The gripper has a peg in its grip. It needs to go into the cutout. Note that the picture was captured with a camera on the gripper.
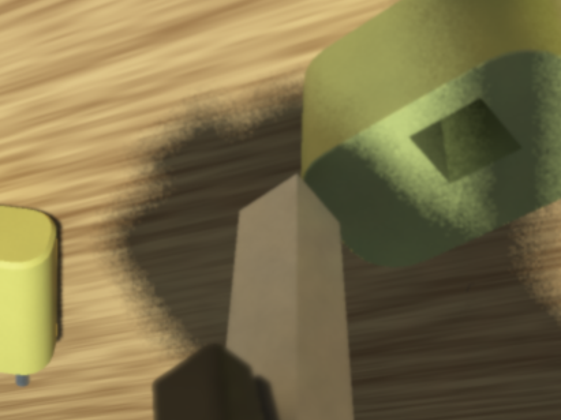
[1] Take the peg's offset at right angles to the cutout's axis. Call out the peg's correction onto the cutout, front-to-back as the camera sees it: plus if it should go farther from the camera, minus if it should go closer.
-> -6.8 mm
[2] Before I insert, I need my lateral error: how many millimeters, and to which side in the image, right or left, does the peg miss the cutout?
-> 29.2 mm, left
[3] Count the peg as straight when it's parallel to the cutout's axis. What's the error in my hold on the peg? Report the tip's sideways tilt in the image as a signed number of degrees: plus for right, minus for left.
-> -2.0°
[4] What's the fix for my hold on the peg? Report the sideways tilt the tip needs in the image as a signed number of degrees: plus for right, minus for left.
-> 2.0°
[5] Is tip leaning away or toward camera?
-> away
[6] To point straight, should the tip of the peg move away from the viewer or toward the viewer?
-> toward
